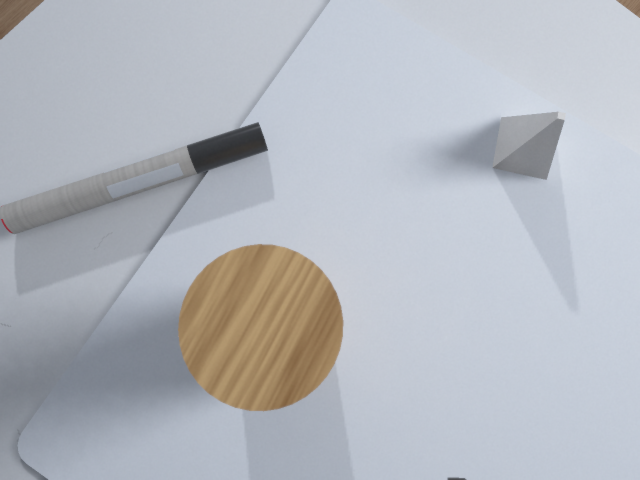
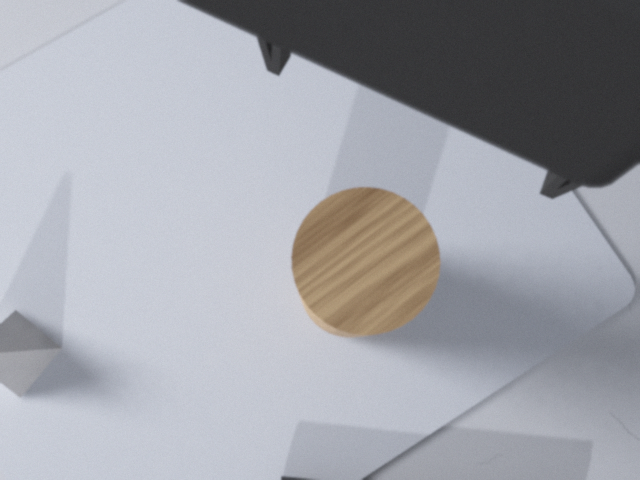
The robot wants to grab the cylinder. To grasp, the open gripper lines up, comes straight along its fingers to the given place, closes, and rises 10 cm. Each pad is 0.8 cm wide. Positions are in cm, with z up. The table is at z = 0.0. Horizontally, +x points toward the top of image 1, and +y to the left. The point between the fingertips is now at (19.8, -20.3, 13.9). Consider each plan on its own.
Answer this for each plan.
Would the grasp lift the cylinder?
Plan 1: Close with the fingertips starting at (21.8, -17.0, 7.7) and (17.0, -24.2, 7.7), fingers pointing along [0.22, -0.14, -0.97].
No
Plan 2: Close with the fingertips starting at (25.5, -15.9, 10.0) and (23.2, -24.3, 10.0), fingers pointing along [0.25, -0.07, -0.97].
Yes
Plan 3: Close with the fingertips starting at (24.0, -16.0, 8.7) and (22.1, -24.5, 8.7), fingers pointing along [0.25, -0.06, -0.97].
Yes
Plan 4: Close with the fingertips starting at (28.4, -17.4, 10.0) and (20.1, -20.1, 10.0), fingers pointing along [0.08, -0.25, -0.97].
Yes
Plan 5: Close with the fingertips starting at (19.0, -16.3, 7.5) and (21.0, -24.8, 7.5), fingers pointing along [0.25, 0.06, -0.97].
No
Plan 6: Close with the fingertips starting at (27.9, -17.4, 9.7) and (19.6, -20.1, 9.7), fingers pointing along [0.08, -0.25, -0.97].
Yes
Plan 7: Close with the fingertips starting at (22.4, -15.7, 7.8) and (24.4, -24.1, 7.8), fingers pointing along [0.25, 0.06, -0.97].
Yes
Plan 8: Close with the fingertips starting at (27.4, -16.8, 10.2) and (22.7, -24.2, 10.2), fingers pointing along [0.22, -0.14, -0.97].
Yes
